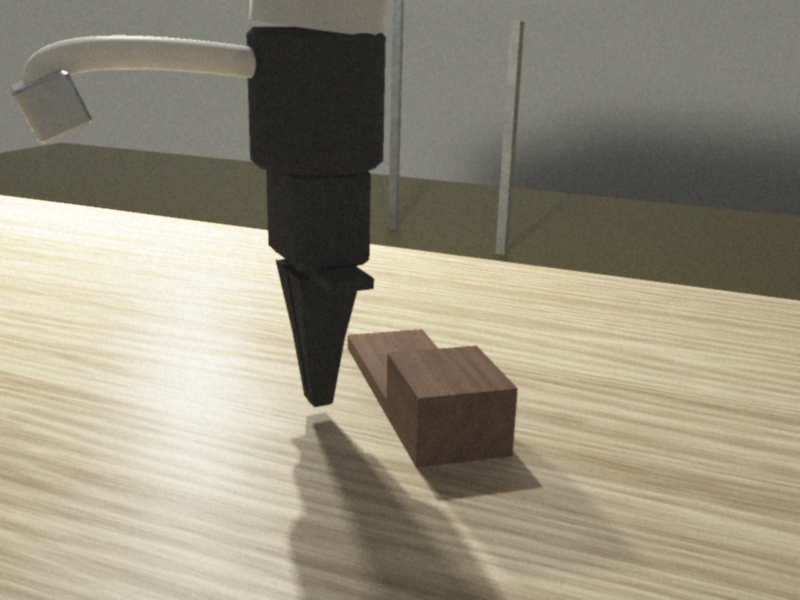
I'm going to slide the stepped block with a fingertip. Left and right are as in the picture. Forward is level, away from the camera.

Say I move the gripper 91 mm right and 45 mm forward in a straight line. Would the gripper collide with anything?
Yes
